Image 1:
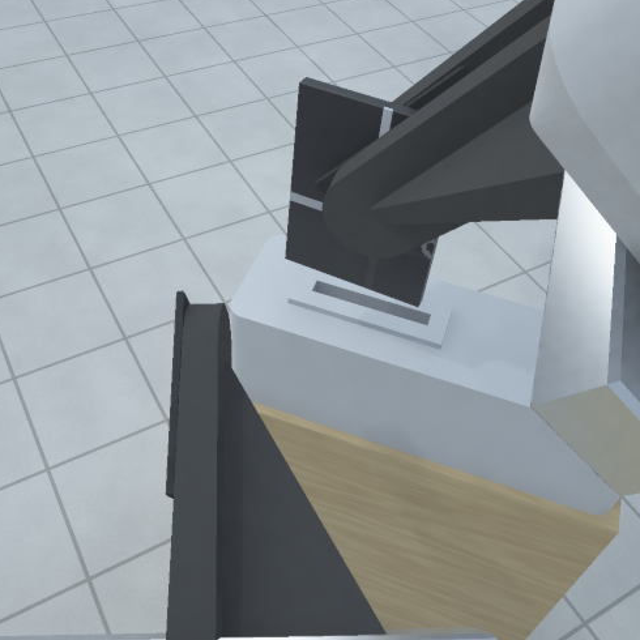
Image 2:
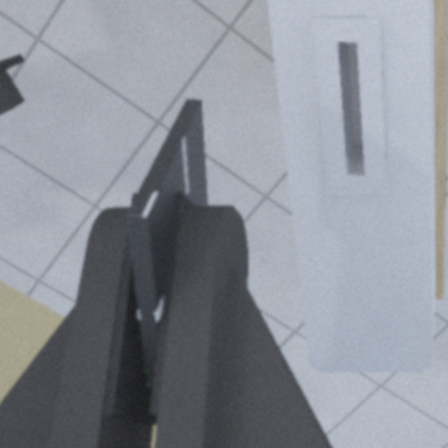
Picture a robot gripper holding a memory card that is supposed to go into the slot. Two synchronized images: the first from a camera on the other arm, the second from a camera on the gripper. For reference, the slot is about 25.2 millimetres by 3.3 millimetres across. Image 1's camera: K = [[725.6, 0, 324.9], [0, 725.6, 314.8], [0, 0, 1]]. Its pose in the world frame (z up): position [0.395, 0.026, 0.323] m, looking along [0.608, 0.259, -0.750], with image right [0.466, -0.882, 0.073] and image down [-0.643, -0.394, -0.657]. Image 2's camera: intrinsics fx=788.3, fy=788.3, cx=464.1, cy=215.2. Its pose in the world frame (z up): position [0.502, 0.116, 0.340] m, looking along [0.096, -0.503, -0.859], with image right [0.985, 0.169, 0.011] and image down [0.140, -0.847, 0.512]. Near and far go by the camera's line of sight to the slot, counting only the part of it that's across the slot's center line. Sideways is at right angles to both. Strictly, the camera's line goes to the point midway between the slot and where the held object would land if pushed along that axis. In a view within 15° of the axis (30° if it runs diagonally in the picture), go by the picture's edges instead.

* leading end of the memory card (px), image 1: [352, 279]
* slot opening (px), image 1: [371, 302]
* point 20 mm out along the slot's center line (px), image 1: [383, 231]
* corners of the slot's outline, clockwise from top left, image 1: [317, 280], [431, 314], [427, 325], [311, 290]
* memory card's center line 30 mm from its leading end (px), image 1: [379, 115]
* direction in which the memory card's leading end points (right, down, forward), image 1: [-0.10, 0.72, 0.69]
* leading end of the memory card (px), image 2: [199, 174]
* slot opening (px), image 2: [351, 111]
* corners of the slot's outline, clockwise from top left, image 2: [337, 41], [357, 41], [364, 175], [346, 175]
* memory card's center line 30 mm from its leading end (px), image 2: [151, 296]
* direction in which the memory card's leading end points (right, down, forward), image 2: [-0.10, -0.51, 0.86]
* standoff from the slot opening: 2.52 cm
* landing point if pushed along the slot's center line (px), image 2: [239, 107]
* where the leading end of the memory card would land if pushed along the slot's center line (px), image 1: [339, 370]

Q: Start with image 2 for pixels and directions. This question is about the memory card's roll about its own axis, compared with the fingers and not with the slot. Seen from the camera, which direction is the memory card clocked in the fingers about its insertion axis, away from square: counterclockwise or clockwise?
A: clockwise

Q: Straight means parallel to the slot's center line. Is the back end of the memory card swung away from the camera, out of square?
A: No

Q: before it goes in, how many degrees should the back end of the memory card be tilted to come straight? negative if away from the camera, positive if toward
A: -2°

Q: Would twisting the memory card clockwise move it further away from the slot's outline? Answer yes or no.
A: Yes
